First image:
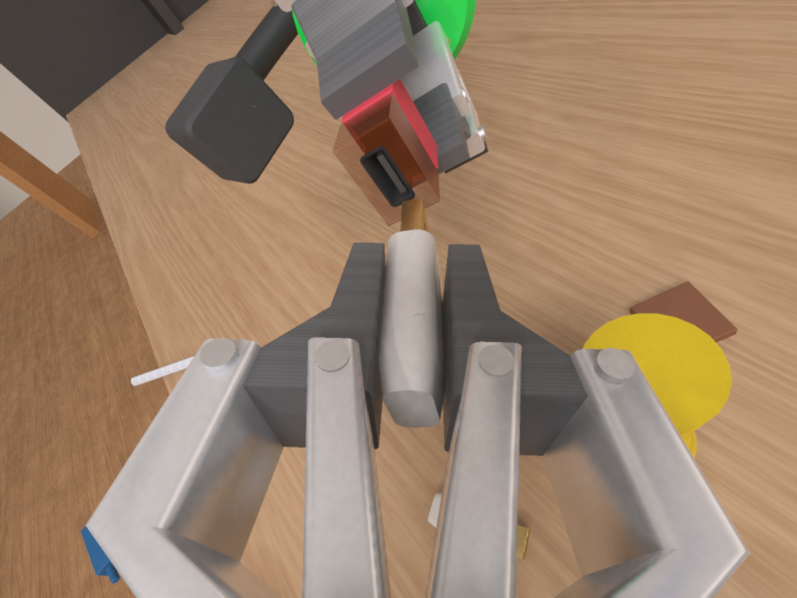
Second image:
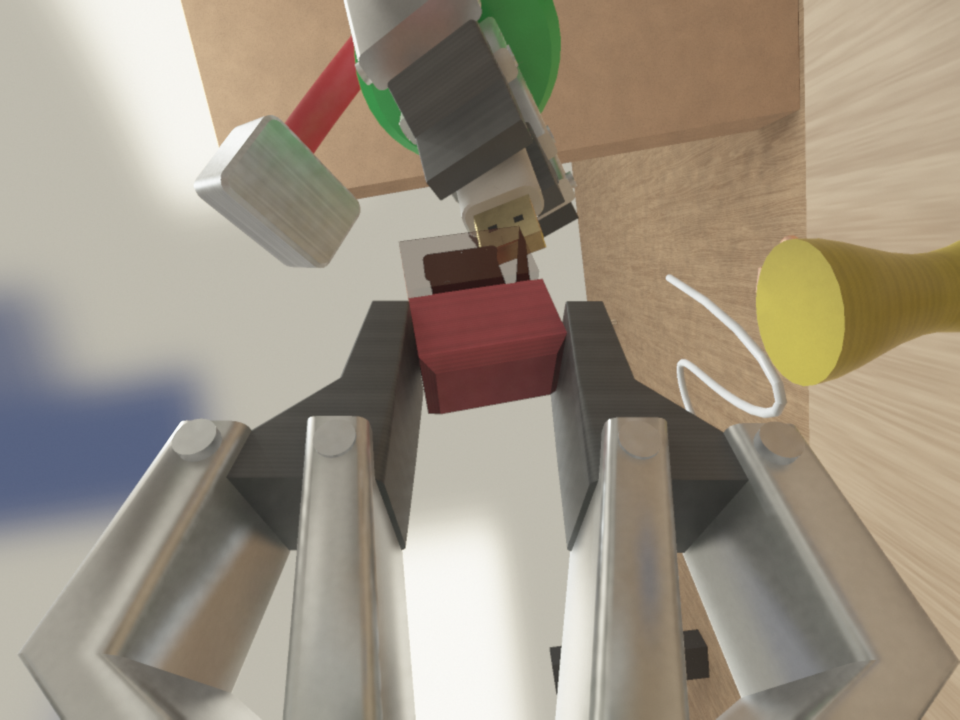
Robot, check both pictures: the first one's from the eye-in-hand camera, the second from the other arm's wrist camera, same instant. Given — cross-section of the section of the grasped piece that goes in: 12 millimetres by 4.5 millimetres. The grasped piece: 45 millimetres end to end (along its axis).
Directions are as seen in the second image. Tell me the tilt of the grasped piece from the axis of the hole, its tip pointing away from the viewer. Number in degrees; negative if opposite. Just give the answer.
2
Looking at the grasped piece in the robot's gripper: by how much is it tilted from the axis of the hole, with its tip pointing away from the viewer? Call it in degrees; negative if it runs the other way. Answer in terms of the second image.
2
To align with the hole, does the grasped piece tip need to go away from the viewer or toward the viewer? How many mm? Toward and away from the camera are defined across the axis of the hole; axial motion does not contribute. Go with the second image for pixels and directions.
Toward, 3.8 mm
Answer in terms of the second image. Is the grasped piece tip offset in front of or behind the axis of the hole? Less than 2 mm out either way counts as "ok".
Behind
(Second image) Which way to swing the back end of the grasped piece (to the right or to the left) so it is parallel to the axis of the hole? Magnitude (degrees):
Left, 4 degrees
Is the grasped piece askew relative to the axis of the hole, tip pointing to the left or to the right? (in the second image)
Left
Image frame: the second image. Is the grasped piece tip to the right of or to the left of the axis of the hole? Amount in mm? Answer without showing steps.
Right, 10.2 mm
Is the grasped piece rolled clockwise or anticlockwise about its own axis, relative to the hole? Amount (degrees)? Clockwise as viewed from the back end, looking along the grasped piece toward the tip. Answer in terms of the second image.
Clockwise, 20 degrees
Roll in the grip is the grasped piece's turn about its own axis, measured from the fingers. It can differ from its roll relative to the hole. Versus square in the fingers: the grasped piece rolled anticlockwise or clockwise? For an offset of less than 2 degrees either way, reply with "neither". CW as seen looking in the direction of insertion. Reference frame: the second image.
Anticlockwise
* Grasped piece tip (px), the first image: (417, 221)
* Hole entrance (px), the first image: (388, 178)
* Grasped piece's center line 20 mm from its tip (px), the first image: (415, 289)
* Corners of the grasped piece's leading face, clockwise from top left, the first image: (401, 200), (422, 197), (430, 239), (411, 242)
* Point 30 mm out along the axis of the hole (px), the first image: (378, 275)
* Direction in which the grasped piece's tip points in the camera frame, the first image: [0.04, -0.79, 0.61]
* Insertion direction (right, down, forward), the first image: [0.03, -0.74, 0.68]
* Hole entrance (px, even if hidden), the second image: (460, 263)
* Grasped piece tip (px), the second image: (514, 251)
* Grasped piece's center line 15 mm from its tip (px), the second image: (501, 204)
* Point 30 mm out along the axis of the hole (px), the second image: (435, 179)
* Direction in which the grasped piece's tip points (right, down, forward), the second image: [0.15, 0.80, -0.59]
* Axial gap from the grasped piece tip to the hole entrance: 2.5 mm
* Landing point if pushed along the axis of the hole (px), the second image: (517, 259)
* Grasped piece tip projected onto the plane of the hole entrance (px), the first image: (417, 214)
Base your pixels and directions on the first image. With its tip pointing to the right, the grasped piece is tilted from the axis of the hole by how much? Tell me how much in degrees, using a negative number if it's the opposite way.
0
